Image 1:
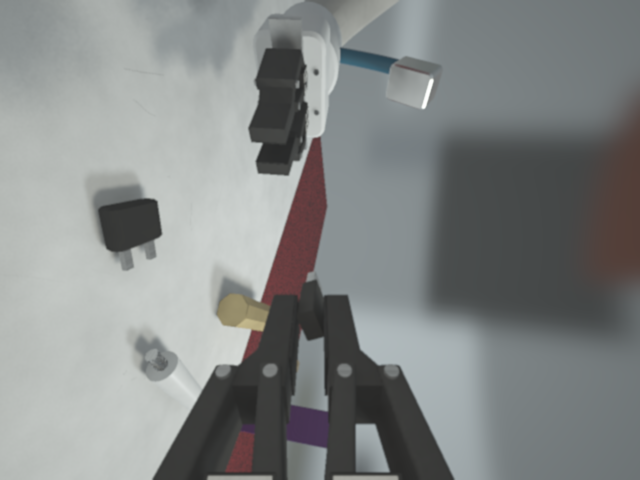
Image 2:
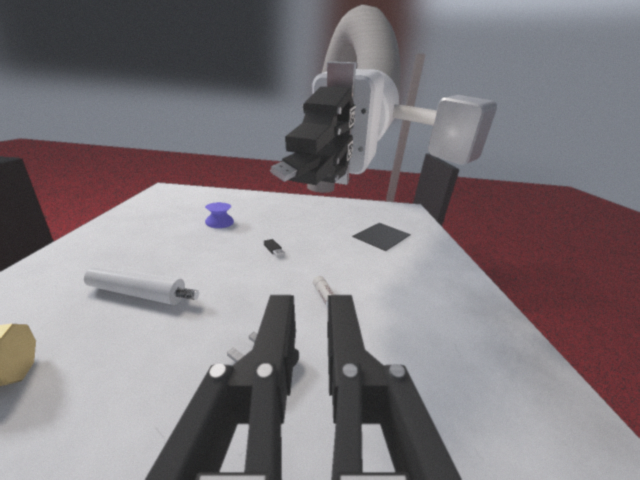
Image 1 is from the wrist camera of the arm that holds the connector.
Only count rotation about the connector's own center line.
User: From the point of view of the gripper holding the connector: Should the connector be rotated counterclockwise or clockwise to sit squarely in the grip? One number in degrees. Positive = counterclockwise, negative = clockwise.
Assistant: -20

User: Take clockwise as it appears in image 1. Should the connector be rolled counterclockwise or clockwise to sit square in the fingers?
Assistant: Clockwise

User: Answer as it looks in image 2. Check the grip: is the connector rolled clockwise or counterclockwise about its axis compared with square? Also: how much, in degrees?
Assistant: Clockwise, 20°

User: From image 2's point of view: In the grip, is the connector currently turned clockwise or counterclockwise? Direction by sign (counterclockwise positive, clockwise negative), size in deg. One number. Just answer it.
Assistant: -20

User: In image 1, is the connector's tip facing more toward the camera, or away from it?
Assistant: Away
